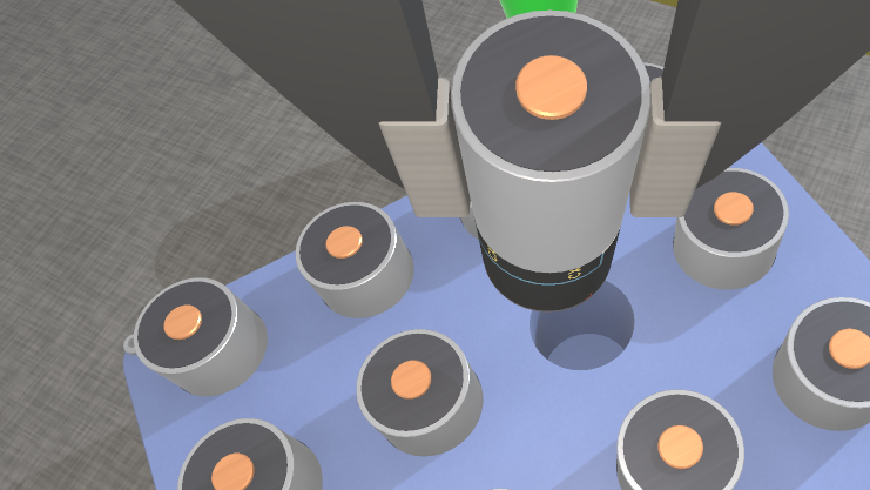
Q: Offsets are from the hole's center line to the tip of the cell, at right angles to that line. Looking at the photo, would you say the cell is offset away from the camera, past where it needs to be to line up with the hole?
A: No

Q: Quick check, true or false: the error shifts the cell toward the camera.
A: True

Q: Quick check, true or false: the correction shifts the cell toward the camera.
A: False

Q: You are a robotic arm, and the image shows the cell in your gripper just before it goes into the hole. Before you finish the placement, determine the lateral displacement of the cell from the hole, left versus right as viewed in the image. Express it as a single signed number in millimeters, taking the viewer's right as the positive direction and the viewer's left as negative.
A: -5 mm

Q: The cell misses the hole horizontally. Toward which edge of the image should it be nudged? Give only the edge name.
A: right

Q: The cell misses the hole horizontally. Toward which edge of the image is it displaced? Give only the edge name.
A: left

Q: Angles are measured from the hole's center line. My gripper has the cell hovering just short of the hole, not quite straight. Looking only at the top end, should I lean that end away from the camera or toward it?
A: Away from the camera.

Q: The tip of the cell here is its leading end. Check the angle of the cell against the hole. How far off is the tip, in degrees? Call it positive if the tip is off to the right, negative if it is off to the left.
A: -5°

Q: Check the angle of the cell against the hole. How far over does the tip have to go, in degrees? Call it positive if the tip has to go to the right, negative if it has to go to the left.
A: +5°

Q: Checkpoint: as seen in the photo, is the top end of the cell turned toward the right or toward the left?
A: right
